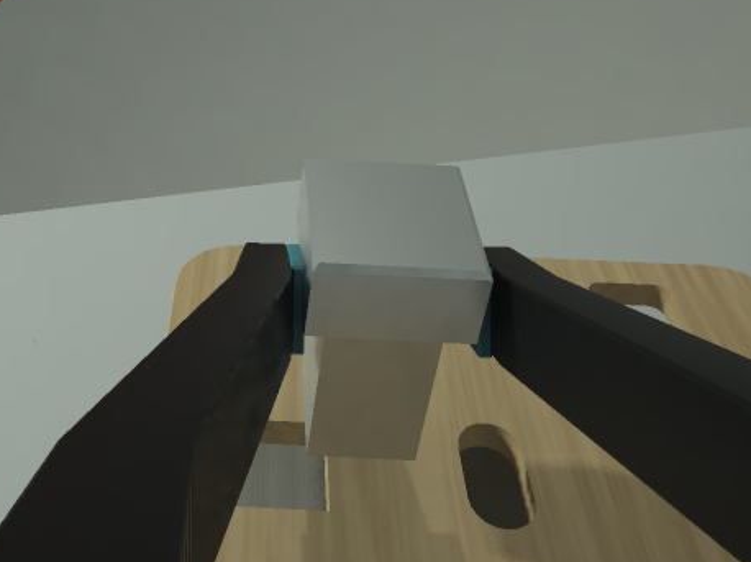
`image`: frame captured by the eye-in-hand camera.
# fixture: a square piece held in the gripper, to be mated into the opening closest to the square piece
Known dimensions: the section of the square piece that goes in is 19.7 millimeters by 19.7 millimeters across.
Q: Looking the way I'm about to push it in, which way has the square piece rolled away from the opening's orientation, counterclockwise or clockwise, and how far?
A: Counterclockwise, 2°.
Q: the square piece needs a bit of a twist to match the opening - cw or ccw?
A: cw
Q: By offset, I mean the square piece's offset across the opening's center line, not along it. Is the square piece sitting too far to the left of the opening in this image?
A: No
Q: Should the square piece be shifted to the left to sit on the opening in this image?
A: Yes
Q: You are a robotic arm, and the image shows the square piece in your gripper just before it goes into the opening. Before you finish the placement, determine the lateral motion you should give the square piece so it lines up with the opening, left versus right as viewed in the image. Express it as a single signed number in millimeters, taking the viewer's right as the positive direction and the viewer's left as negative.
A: -14.3 mm
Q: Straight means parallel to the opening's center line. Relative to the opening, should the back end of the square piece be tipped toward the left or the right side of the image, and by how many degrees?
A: Toward the left side, 3 degrees
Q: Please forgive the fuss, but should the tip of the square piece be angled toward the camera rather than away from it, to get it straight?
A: Yes
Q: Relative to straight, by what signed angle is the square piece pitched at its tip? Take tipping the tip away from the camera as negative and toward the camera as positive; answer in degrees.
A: -3°
